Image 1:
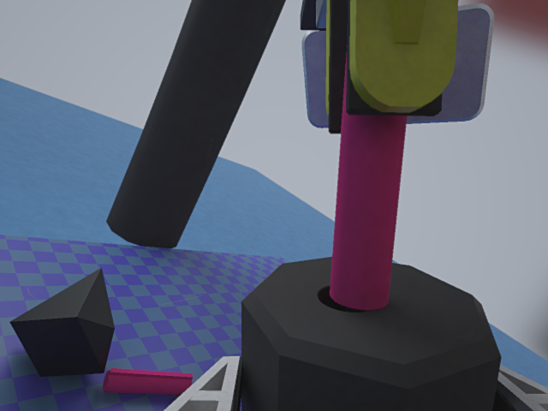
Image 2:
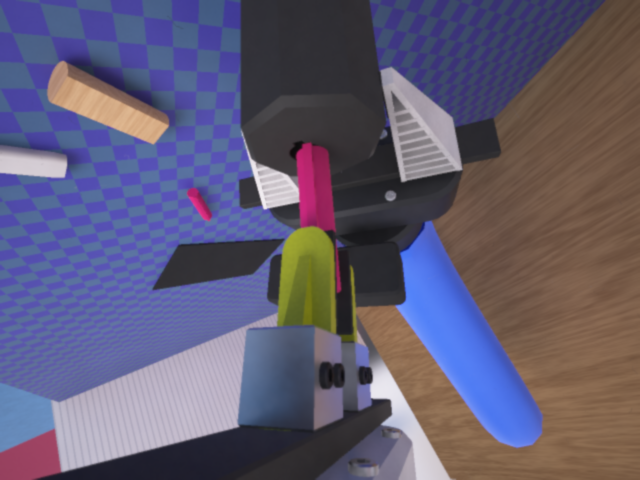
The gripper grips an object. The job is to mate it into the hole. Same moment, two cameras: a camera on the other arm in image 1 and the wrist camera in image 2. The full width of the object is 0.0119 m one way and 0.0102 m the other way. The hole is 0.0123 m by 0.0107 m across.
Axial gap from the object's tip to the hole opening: 0.4 mm
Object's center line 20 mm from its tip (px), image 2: (316, 212)
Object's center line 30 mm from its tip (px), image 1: (373, 126)
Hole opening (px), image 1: (347, 297)
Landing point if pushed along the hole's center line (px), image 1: (358, 299)
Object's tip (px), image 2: (312, 154)
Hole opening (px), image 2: (306, 153)
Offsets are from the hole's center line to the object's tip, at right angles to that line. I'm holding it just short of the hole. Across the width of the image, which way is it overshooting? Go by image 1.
To the right.
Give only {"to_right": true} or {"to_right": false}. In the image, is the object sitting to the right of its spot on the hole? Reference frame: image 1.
{"to_right": true}
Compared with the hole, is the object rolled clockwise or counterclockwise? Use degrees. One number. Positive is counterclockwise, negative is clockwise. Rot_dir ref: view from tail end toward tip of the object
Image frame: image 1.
-6
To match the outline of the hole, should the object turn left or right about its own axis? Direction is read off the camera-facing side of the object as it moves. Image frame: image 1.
Right
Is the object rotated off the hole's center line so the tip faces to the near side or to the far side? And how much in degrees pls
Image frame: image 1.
Near side, 2 deg
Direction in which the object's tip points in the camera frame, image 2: [-0.07, -0.96, 0.28]
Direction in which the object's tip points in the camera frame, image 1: [-0.04, 0.98, 0.18]
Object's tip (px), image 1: (358, 297)
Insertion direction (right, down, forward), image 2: [-0.06, -0.97, 0.24]
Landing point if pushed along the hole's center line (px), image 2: (312, 153)
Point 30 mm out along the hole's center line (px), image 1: (358, 128)
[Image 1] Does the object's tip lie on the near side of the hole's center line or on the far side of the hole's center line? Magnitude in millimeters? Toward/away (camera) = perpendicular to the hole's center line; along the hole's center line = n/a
Near side, 0.5 mm
